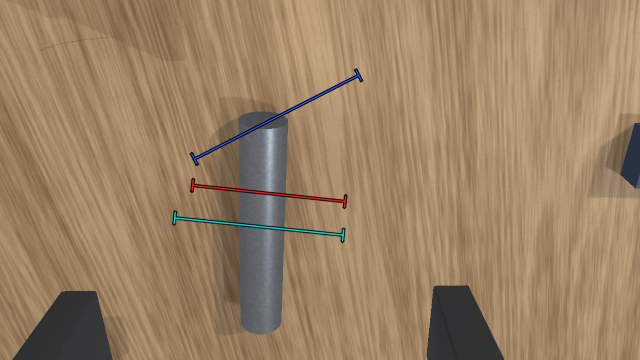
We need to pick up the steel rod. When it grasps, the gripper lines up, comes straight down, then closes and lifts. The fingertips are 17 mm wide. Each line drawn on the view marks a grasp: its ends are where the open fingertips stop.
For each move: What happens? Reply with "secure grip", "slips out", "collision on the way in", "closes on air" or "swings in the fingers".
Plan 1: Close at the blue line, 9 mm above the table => slips out
